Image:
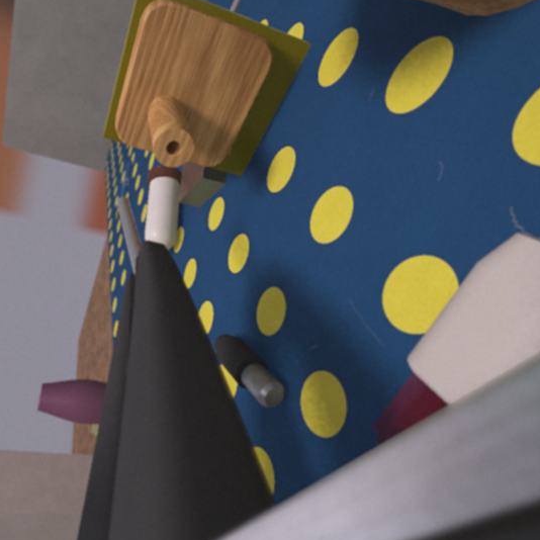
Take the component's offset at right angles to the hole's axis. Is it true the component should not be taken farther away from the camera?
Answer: Yes
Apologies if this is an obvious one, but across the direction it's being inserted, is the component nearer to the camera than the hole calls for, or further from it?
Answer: further
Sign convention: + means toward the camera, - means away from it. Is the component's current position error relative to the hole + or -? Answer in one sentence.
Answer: The error is -.
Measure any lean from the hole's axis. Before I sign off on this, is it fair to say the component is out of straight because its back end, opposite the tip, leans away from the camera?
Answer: Yes
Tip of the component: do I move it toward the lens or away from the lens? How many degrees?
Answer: Away from the lens, 2°
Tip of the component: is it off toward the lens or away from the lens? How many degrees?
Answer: Toward the lens, 2°
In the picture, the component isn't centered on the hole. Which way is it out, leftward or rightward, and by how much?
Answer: Leftward, 18.7 mm
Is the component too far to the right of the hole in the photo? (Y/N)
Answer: N
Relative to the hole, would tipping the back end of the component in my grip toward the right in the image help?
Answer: No
